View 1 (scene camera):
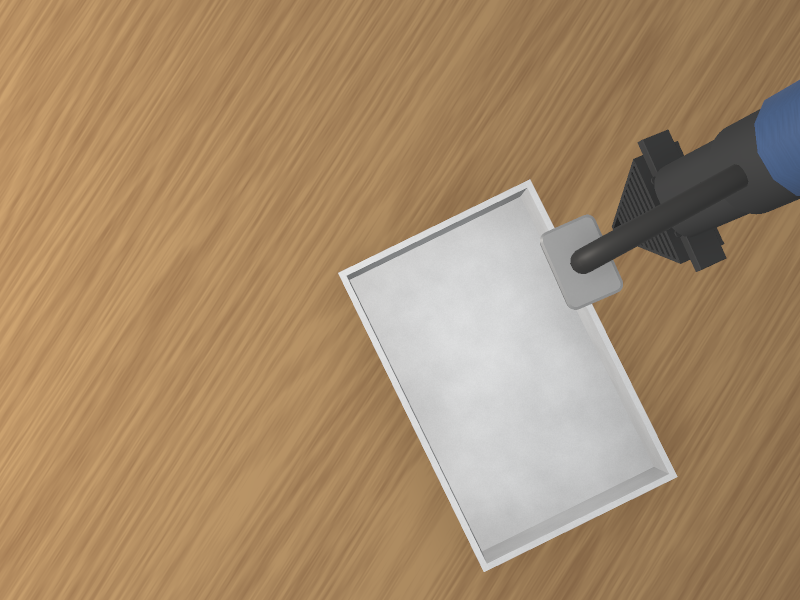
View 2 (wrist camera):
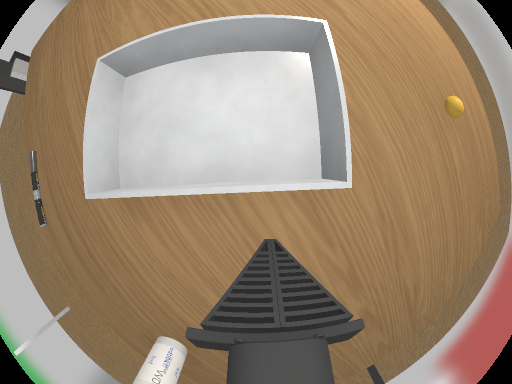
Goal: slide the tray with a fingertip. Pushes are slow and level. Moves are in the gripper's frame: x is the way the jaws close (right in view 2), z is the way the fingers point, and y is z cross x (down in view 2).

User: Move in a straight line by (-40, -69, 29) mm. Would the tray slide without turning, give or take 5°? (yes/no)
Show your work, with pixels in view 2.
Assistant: The push goes from (270, 244) to (213, 141).
In view 2, it goes mostly up.
The center of mass is at (200, 107). Projected to the push's height, it's at (194, 100).
The push's line passes through the center of mass.
Pushing up, through the center of mass, slides it with almost no turn.
Answer: yes
